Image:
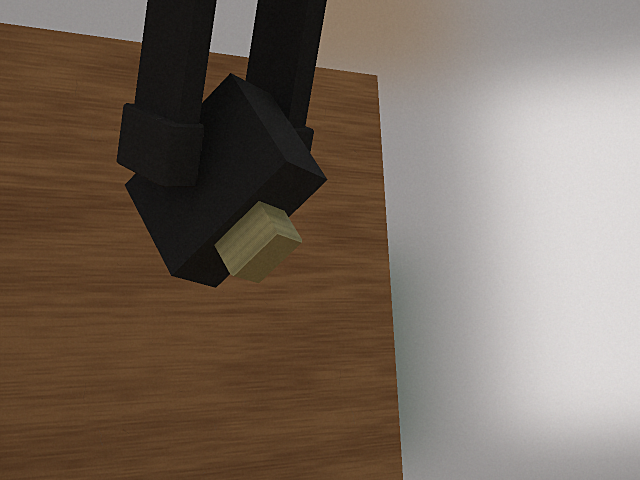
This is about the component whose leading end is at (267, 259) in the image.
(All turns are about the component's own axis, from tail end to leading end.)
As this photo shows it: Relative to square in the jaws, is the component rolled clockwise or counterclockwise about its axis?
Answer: clockwise
